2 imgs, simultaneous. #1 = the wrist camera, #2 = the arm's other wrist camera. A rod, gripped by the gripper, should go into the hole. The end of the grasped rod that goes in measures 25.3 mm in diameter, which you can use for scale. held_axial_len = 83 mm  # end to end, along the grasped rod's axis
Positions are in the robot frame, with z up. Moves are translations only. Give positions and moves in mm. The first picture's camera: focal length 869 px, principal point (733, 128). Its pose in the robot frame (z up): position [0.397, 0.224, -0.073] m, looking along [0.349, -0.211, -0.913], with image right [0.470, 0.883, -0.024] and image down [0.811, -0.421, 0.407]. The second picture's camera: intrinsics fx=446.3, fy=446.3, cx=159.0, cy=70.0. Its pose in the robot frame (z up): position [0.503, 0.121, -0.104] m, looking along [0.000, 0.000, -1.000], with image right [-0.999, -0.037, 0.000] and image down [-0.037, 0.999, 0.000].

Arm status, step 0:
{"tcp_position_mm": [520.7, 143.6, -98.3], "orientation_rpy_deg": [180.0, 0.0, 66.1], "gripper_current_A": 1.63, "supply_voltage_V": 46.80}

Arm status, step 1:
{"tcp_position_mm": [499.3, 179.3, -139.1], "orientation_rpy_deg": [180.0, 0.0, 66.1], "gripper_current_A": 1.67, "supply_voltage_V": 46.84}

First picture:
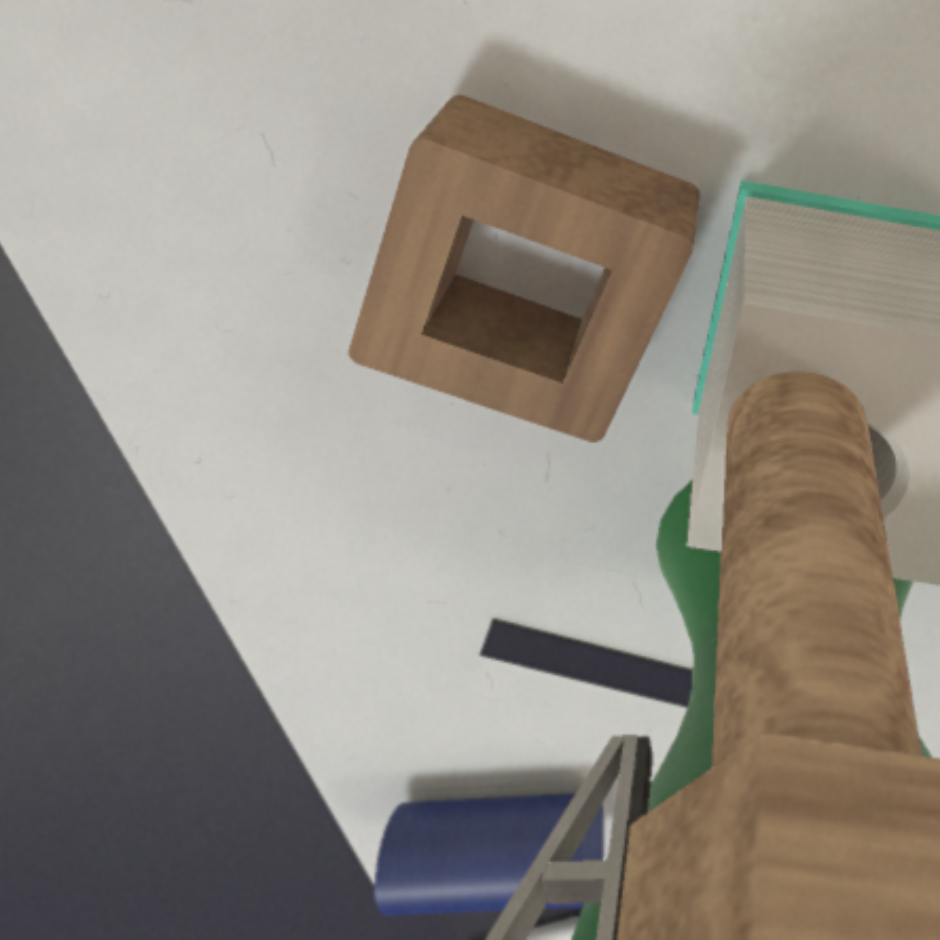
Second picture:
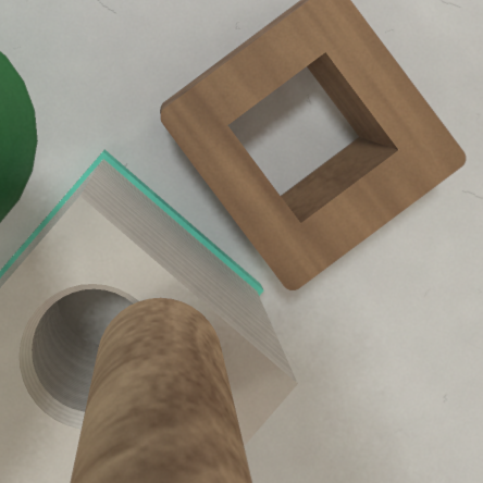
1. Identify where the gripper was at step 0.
[520.7, 143.6, -98.3]

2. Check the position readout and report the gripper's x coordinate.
499.3 mm

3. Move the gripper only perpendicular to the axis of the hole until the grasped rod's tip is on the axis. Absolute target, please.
[513.0, 179.2, -139.1]
